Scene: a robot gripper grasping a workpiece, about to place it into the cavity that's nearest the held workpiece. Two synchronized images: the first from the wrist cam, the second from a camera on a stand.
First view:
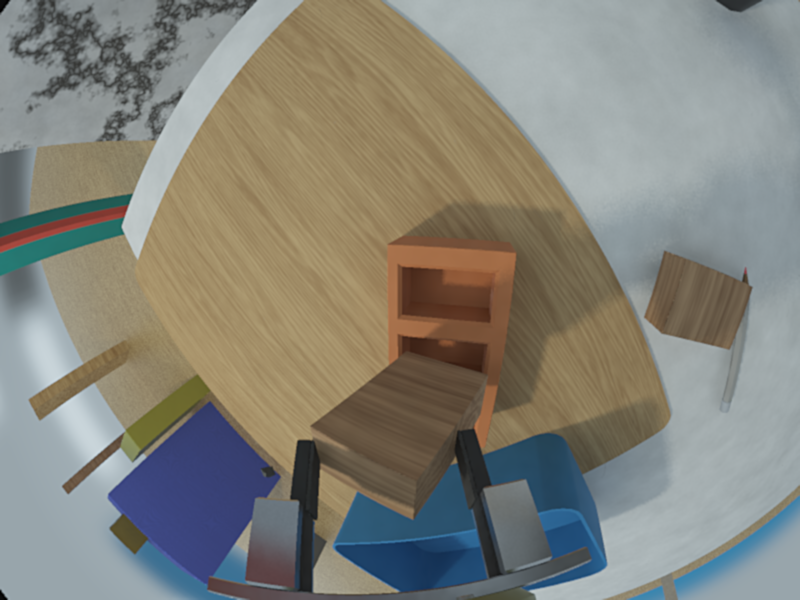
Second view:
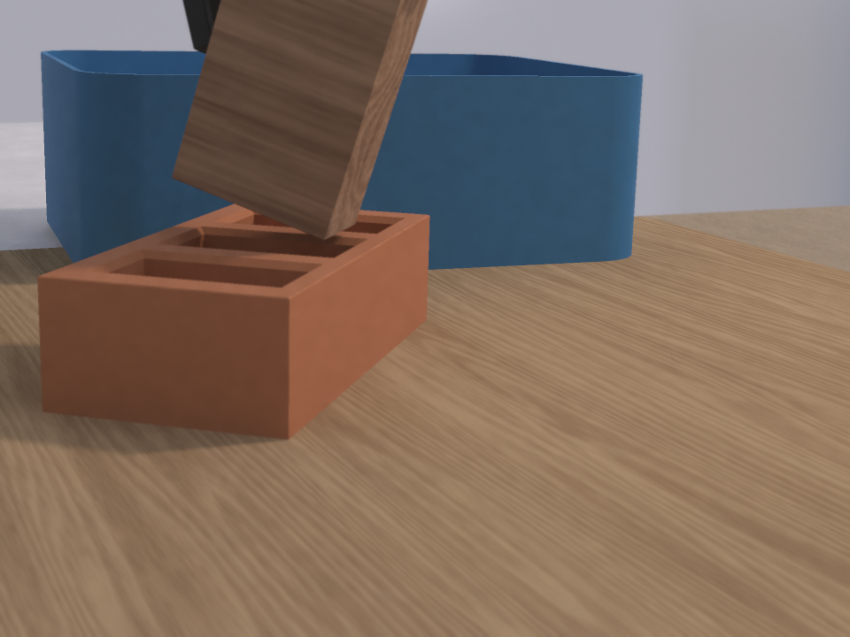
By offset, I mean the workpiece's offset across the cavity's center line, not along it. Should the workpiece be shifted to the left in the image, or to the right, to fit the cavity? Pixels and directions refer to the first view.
It should be shifted to the left.
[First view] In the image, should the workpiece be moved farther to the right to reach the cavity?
No
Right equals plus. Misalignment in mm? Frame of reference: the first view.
3.1 mm
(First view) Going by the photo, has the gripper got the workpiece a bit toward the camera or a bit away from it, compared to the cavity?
A bit away from the camera, 6.6 mm.
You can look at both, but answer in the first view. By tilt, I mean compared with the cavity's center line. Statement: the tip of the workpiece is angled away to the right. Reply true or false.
true
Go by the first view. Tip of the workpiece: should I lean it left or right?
Left.
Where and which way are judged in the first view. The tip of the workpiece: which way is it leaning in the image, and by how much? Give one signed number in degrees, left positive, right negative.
-17°
